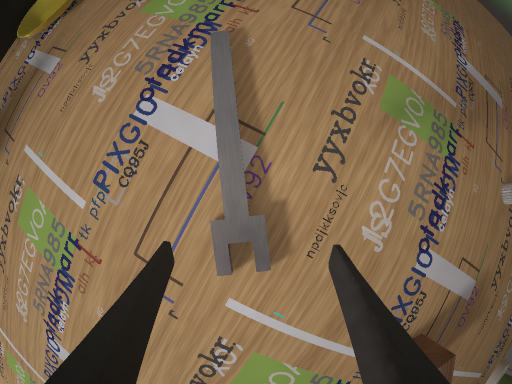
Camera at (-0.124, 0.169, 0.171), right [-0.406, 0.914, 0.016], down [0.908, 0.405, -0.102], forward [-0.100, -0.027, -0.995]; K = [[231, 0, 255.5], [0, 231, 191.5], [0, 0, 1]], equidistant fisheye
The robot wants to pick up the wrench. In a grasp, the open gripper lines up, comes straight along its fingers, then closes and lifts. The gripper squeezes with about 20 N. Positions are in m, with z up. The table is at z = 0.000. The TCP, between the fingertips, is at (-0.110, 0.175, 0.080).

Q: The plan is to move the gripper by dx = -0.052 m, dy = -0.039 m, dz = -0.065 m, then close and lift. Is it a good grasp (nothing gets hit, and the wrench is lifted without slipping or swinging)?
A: No.

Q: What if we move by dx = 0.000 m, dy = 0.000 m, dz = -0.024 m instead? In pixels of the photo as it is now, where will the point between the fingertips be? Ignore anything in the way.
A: (251, 247)

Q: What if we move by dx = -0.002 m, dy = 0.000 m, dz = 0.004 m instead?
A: (253, 254)

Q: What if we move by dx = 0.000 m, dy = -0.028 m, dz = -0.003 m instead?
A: (190, 226)

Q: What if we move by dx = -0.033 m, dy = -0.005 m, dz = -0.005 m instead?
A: (273, 178)
